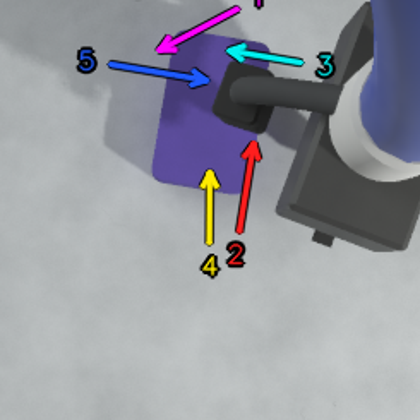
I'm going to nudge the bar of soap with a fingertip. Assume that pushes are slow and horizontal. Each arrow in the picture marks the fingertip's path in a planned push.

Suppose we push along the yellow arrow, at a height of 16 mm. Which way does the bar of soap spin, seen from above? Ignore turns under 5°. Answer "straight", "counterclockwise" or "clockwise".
straight
